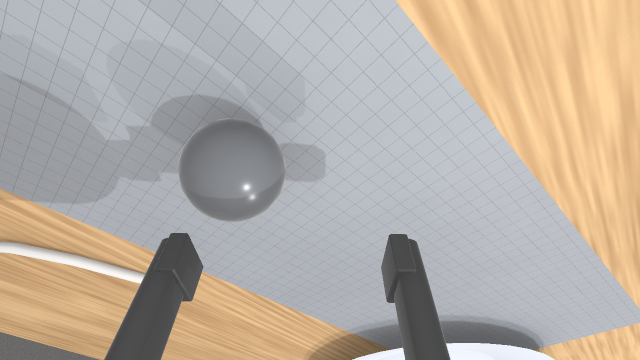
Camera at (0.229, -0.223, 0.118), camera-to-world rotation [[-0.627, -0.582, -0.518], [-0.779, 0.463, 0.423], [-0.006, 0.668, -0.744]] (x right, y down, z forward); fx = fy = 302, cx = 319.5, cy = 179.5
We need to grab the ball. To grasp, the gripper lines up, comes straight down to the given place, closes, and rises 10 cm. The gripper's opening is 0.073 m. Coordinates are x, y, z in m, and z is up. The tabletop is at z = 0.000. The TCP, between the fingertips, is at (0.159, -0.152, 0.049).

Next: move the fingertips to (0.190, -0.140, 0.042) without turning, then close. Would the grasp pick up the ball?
No

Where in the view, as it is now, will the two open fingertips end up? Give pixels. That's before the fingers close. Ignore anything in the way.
(113, 205) and (310, 206)

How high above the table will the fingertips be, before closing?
0.042 m

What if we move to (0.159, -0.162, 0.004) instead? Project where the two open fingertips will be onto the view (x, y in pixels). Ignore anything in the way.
(238, 164) and (389, 164)

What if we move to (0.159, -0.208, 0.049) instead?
(307, 184) and (542, 185)
